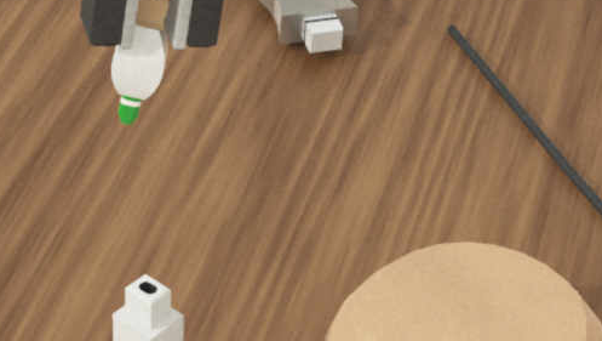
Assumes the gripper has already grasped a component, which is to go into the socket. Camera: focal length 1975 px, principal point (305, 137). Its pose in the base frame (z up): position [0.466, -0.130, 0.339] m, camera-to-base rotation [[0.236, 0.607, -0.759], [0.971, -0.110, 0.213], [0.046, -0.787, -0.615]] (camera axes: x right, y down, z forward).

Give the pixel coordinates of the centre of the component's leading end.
(126, 122)
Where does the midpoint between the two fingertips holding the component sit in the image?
(147, 36)
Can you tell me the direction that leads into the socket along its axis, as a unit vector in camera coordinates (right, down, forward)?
[-0.05, 0.79, 0.61]
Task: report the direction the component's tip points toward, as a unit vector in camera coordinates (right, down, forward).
[-0.22, 0.86, 0.45]
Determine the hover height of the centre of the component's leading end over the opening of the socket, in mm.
49.5 mm
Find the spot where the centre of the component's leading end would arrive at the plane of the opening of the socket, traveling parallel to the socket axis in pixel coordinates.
(128, 302)
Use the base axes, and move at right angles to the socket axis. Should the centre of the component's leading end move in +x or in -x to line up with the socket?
-x
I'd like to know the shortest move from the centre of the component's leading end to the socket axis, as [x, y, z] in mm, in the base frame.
[-3.9, 5.0, 0.0]
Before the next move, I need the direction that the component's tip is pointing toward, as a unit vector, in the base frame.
[0.13, -0.22, -0.97]
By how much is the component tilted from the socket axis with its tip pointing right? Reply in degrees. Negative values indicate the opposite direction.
-11
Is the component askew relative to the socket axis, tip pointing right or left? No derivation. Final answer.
left
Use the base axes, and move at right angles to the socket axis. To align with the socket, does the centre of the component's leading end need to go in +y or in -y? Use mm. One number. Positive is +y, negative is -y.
5.0
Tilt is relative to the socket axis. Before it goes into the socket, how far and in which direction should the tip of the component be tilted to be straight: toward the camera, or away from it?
9° away from the camera
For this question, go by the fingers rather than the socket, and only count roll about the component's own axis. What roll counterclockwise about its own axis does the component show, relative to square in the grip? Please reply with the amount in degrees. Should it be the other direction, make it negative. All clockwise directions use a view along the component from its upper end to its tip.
-18
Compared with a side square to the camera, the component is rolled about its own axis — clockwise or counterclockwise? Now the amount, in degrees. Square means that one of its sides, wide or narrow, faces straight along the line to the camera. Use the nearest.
clockwise, 1°
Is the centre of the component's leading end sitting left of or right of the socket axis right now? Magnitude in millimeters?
left, 4.2 mm
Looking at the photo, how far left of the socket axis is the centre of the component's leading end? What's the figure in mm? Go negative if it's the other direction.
4.2
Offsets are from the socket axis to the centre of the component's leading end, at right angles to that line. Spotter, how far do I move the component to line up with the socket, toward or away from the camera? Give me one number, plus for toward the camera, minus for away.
-4.7 mm
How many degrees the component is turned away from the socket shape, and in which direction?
37° counterclockwise
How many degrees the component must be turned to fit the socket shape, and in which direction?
37° clockwise
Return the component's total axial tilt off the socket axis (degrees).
15°
